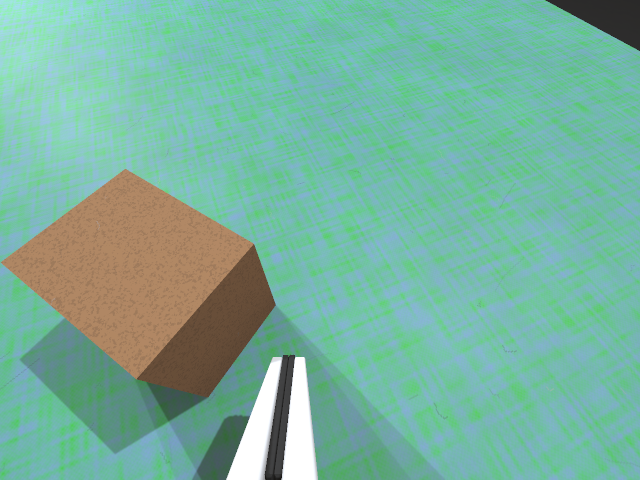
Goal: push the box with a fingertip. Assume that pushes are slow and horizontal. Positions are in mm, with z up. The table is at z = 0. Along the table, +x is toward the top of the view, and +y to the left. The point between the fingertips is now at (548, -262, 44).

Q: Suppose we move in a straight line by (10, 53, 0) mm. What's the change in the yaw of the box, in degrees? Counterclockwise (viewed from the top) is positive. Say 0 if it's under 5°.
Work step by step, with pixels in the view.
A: The push goes from (289, 370) to (142, 339).
In the view, it goes mostly left.
The center of mass is at (168, 288). Projected to the push's height, it's at (155, 276).
The push's line passes below the center of mass.
Pushing left, below the center of mass, turns it clockwise.
Answer: -25

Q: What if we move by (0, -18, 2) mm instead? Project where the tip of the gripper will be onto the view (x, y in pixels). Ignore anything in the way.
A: (342, 369)

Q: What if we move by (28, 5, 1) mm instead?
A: (280, 292)

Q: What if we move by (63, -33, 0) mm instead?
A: (371, 220)

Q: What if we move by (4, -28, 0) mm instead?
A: (372, 356)
